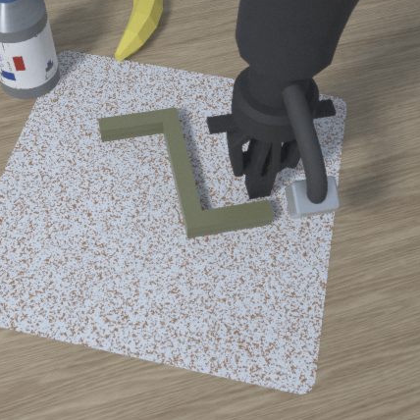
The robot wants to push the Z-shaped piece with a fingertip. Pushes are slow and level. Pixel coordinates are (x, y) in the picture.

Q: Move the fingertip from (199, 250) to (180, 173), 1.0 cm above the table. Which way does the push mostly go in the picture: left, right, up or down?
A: up

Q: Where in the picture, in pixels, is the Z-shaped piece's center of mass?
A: (181, 169)

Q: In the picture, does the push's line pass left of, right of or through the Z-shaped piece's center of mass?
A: Through it

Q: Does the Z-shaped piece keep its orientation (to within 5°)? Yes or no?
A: Yes
